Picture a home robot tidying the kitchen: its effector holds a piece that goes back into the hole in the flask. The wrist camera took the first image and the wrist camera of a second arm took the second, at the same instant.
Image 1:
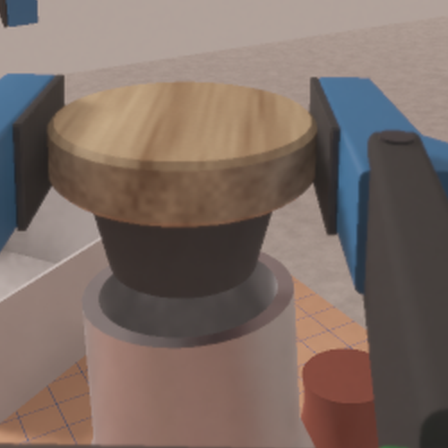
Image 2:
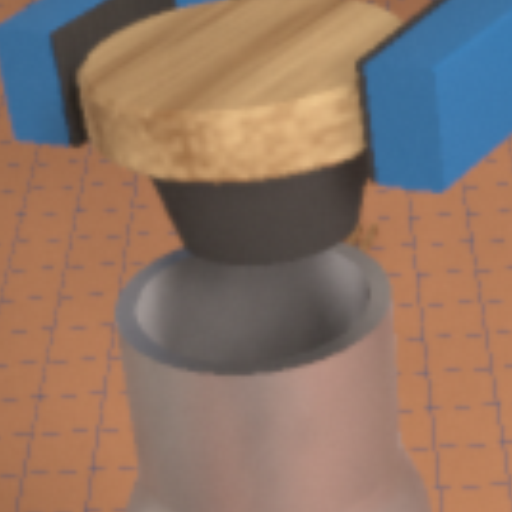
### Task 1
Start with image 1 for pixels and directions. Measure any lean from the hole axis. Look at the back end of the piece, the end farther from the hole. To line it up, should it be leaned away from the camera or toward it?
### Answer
Away

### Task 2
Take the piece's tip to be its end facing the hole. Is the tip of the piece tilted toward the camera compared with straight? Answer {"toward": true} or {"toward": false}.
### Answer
{"toward": false}

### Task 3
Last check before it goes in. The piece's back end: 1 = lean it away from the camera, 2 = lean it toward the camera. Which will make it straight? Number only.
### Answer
1

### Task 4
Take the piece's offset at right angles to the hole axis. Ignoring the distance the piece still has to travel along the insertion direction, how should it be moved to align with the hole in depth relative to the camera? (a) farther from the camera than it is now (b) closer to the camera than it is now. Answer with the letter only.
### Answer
a

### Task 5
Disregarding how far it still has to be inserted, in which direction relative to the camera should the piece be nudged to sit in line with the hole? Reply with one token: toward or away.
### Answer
away

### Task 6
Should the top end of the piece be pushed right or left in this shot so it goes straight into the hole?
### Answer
Left.

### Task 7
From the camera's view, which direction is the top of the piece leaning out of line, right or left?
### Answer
Right
